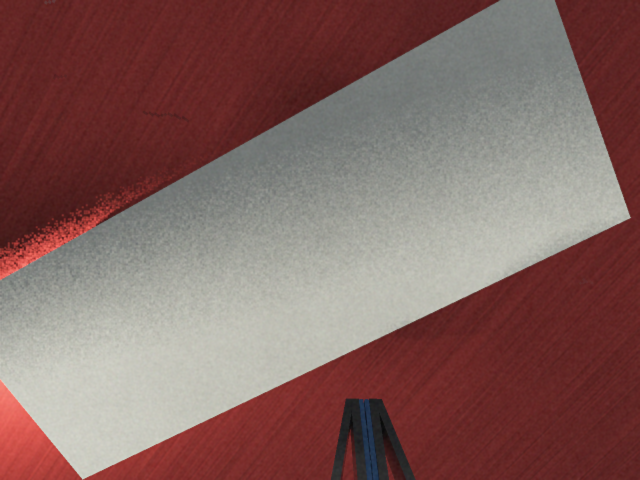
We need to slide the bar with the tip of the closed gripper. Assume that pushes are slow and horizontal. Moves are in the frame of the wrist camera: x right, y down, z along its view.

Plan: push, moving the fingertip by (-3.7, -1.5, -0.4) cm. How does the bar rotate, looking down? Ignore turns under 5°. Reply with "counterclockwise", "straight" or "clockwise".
clockwise
